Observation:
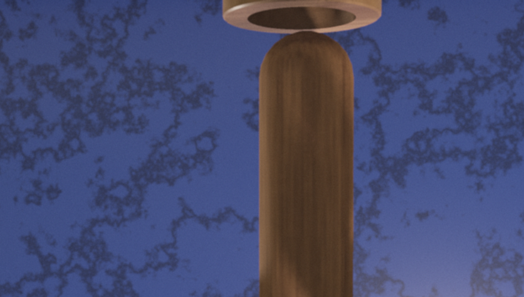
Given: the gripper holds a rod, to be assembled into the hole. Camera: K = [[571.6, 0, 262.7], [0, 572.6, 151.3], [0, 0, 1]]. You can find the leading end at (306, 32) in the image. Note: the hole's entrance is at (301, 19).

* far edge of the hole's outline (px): (301, 29)
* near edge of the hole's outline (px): (301, 6)
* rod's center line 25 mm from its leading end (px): (306, 146)
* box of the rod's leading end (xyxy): [296, 30, 315, 34]
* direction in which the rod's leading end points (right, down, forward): [0.00, -1.00, -0.02]
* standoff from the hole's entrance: 2.8 mm
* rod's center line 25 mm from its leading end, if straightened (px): (306, 146)
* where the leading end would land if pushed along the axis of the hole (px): (306, 19)
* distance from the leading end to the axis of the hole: 1.2 mm
